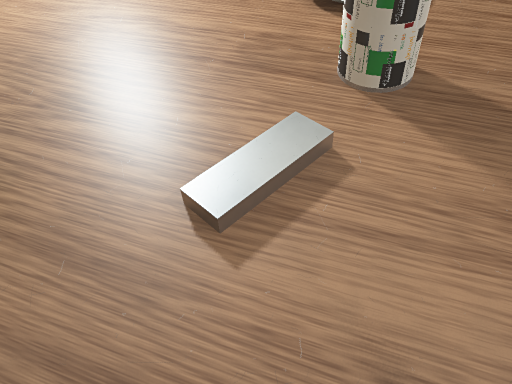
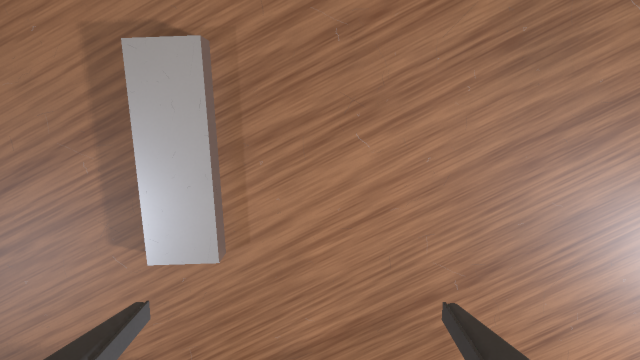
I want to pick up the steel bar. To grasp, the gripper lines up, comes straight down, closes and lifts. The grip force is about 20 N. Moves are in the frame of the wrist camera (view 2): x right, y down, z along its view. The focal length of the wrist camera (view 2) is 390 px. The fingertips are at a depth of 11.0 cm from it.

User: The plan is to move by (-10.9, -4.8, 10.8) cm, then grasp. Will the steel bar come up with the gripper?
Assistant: No.
